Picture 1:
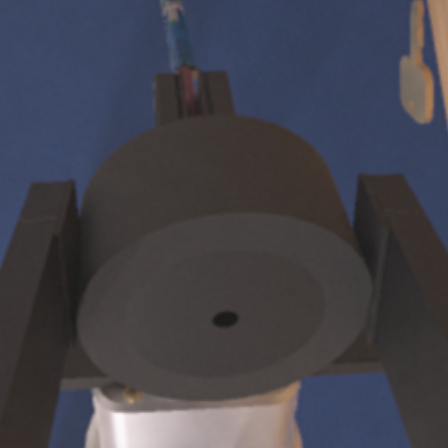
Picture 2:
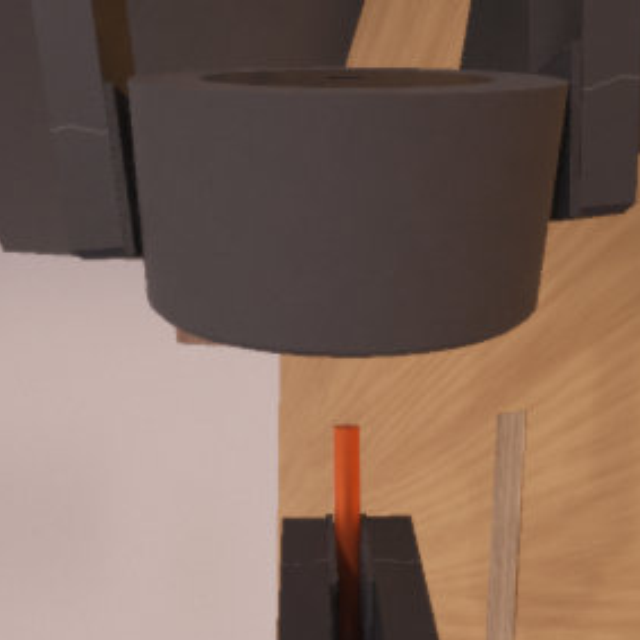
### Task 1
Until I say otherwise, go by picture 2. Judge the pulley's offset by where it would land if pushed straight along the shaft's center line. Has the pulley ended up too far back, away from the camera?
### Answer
No

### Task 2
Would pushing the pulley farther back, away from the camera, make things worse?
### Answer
No

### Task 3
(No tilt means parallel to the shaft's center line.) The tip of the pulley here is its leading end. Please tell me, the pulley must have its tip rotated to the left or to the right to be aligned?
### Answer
To the right.

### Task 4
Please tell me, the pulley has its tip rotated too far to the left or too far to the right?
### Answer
Too far to the left.

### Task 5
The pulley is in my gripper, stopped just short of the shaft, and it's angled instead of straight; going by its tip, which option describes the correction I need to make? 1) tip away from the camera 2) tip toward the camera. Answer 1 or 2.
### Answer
2

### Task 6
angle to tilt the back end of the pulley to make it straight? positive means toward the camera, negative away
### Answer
-13°
